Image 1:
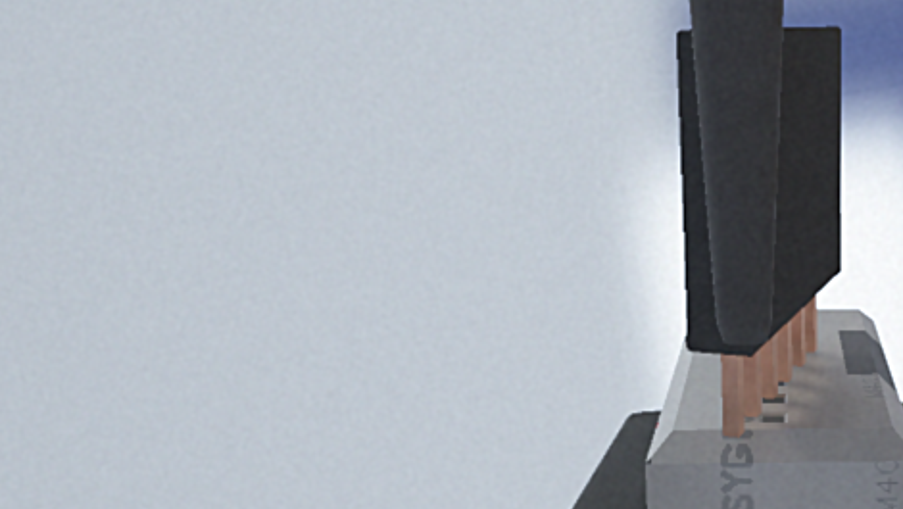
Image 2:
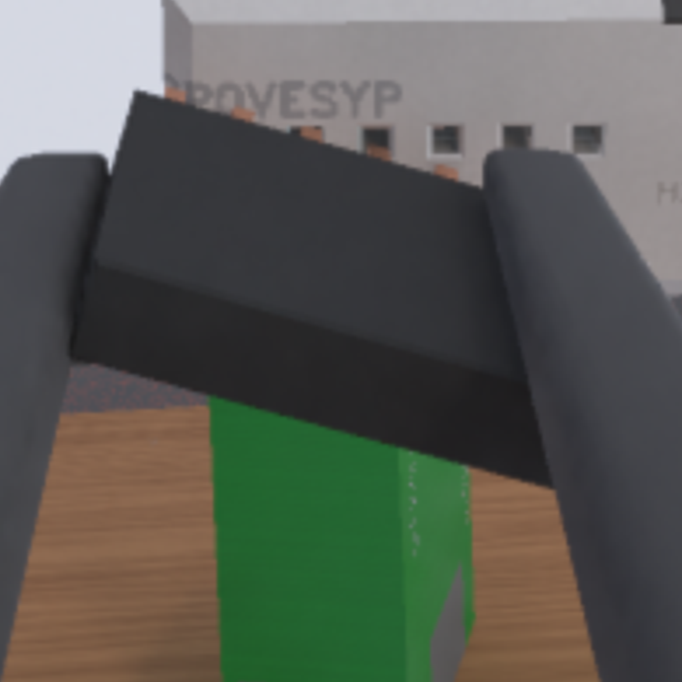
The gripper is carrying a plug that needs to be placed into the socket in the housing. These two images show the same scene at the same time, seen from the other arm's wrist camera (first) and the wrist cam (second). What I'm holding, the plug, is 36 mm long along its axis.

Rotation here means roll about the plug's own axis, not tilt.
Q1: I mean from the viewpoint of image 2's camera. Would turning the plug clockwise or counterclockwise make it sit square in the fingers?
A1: counterclockwise
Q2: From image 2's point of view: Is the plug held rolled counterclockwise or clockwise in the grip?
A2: clockwise
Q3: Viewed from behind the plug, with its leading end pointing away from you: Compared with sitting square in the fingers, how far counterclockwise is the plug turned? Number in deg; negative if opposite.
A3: -17
